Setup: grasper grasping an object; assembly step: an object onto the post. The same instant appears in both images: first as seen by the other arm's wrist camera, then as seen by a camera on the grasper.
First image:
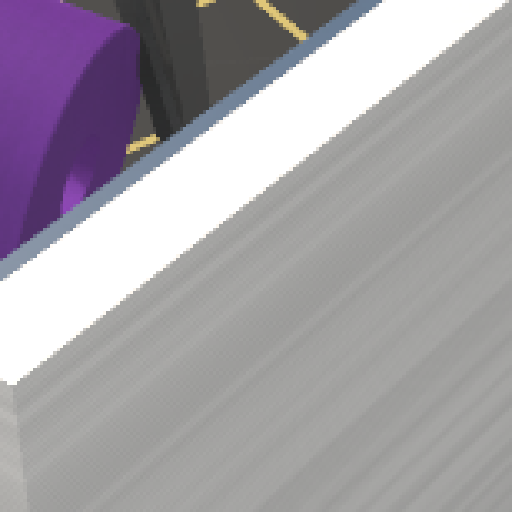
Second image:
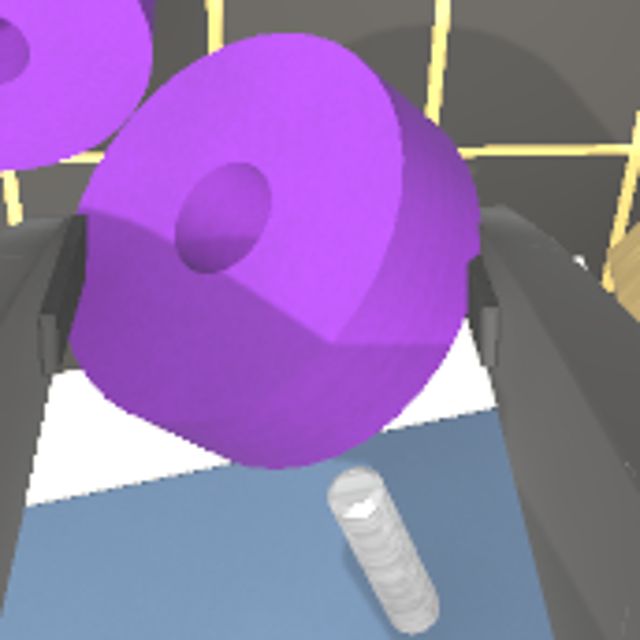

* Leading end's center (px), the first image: [81, 175]

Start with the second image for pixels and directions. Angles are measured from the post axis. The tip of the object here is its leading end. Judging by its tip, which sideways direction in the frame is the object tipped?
Right
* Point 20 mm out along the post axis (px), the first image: [109, 182]

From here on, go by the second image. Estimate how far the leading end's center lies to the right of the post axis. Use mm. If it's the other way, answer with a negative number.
5

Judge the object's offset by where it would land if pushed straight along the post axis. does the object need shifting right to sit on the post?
no
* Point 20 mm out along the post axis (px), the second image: [299, 380]
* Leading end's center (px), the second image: [308, 273]
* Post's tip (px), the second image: [353, 487]

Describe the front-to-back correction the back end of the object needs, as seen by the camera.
Leaning away from the camera

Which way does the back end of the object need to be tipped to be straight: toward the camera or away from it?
The back end needs to be tipped away from the camera.
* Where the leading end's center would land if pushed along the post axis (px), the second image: [384, 437]
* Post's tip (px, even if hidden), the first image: [237, 246]
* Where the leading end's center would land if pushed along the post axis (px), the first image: [260, 266]
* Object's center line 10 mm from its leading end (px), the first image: [7, 148]

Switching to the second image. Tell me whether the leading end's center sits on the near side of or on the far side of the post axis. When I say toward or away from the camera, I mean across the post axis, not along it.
Far side

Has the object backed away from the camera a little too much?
Yes
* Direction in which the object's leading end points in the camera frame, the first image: [0.93, 0.34, -0.11]
